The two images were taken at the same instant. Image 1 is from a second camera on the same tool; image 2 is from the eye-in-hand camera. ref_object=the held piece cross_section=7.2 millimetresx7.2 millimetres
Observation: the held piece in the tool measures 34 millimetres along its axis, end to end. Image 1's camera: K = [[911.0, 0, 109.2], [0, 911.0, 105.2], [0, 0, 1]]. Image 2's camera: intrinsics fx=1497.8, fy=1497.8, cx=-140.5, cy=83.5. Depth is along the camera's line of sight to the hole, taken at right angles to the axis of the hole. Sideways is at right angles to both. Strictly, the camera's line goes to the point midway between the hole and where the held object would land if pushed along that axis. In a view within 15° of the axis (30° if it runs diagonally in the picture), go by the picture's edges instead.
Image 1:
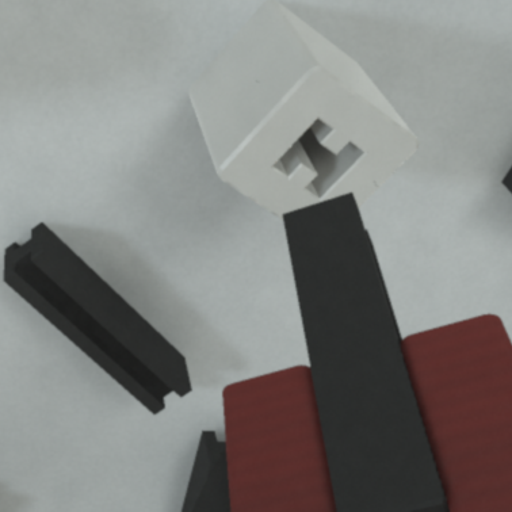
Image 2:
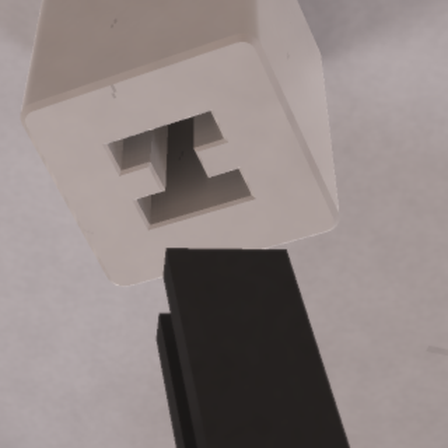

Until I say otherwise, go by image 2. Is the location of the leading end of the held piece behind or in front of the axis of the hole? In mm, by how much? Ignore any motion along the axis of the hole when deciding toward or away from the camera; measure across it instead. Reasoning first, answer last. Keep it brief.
Image 2: tip at (219, 292), hole at (179, 171)
Image 1: tip at (327, 227), hole at (319, 160)
Let g be the gap along the axis, d the offset away from image 2's camera, and s the offset to the right in image 2
s ≈ 2.6 mm
In image 2 it looks 7.3 mm out along the axis: 0.58 g + 0.81 d - 0.02 s = 7.3
In image 1 it looks 6.3 mm out along the axis: 0.56 g - 0.83 d - 0.01 s = 6.3
Solving: g = 12.0 mm, d = 0.5 mm
So: 0.5 mm behind
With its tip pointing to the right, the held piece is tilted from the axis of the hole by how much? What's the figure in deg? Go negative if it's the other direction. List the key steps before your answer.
Tip at (219, 292)
10 mm back along its center line: (247, 406)
If it were straight, that would be at (220, 408)
The difference has a component of 27.4 px to the right
At about 18.4 px/mm, that's 27.4 / 18.4 = 1.5 mm
Its back end leans asin(1.5 / 10) = 9° that way, so its tip points to the left
So: -9
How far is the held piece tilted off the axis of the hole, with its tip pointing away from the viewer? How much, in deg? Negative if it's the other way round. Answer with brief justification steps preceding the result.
If it were straight, the held piece would be seen about 40° from end-on
It's seen about 40° from end-on
Its back end leans 40 - 40 = 0°
So: 0
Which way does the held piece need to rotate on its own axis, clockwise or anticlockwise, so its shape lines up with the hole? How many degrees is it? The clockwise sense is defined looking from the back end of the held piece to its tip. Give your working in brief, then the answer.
Across its tip, its midline runs from (160, 291) to (278, 293)
Matched to the hole, that would run from (164, 312) to (275, 271)
So it's rolled about 28° clockwise
So: 28 deg anticlockwise
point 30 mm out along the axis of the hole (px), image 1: (421, 339)
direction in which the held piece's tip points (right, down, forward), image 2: [0.05, -0.52, 0.85]
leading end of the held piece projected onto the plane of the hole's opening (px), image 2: (218, 178)
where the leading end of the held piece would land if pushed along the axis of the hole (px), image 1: (296, 167)
